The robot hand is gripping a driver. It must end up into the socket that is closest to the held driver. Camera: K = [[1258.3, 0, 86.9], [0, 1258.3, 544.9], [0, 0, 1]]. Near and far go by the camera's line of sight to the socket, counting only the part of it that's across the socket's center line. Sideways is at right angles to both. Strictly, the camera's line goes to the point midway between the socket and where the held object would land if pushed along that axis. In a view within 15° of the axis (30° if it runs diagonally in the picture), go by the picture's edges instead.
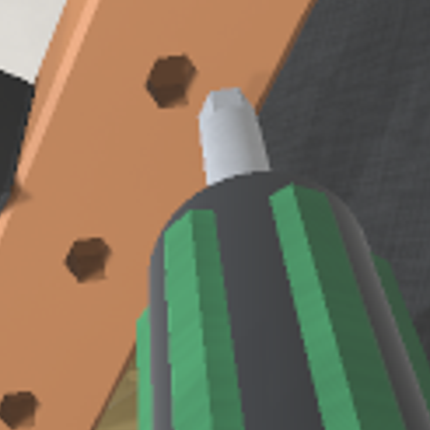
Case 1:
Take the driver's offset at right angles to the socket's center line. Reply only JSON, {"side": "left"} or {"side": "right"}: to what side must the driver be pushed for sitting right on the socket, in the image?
{"side": "left"}
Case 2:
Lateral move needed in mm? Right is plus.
-6.0 mm
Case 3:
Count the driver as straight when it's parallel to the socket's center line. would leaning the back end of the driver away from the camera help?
yes
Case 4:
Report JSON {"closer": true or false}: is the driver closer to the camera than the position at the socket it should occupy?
{"closer": false}
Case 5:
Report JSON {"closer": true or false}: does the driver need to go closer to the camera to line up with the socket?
{"closer": true}
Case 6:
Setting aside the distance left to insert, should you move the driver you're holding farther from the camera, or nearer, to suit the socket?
Nearer
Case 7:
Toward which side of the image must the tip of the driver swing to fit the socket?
Left
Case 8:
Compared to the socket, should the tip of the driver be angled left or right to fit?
Left.
